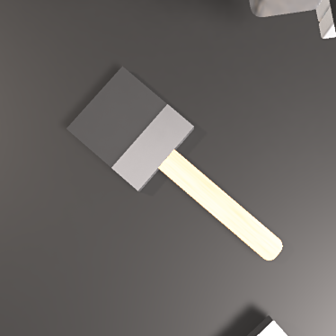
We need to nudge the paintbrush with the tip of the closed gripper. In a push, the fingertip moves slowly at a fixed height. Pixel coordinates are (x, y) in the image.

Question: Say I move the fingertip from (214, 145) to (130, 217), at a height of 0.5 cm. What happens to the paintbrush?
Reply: It slides, and turns clockwise by about 50° (seen from above).
